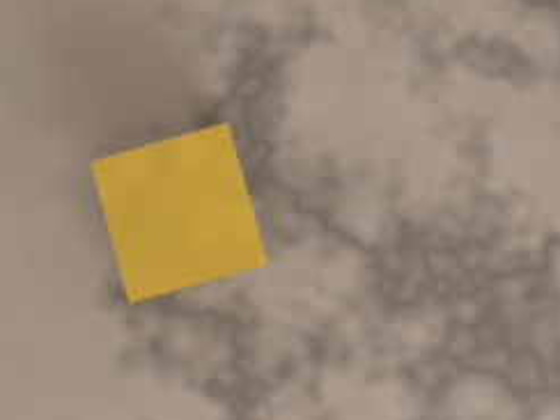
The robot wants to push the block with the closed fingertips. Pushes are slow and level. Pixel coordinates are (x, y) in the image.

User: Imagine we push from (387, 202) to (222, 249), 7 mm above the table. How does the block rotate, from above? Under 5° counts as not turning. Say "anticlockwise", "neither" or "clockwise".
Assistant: clockwise
